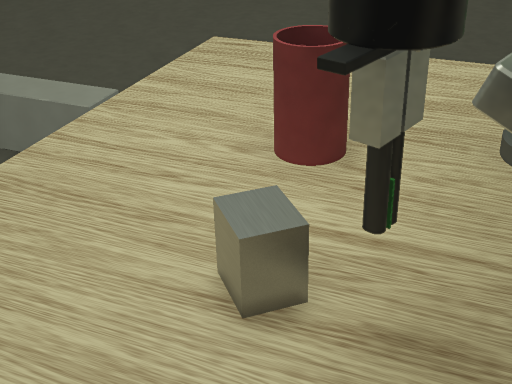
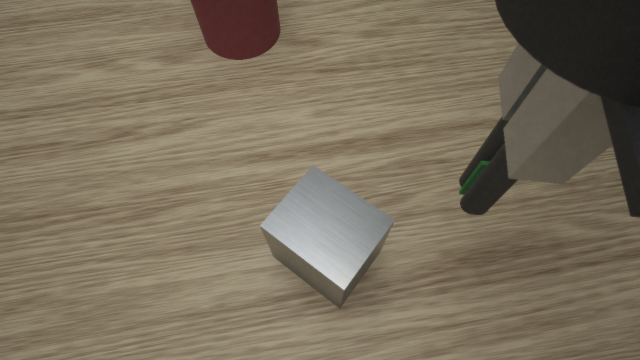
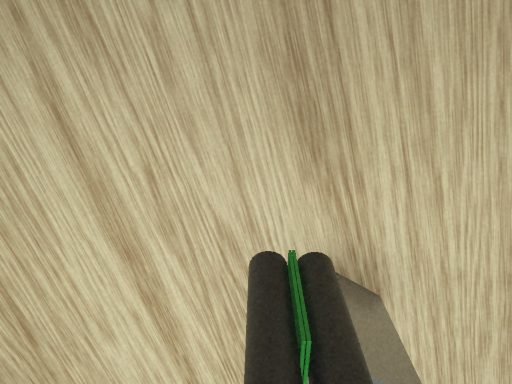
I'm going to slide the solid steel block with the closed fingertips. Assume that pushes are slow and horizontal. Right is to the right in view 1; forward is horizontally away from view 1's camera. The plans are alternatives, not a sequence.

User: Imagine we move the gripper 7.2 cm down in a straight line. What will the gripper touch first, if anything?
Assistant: The table

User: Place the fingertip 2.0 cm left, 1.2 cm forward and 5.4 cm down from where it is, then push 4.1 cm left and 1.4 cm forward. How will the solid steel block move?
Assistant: It slides, and turns clockwise by about 15° (seen from above).

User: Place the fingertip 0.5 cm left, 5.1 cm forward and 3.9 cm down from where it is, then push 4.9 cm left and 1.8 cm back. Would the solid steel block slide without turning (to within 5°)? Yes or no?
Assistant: Yes

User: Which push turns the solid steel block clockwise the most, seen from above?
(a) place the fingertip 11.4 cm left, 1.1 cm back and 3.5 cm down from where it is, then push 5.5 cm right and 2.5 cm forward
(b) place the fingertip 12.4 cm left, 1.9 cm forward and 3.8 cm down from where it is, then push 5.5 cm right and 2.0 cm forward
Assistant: (b)

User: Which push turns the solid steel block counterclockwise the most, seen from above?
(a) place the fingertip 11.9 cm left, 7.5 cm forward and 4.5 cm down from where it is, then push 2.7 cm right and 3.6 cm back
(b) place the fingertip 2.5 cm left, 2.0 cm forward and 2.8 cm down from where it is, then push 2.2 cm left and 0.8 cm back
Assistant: (a)

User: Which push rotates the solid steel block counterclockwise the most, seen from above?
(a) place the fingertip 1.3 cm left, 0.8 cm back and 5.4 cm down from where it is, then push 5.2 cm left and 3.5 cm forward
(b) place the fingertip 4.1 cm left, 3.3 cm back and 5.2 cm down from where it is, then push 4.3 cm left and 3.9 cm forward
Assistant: (a)

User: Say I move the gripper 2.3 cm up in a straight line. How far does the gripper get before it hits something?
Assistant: All the way

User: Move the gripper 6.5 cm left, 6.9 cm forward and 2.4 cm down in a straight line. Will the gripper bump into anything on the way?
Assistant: Yes.
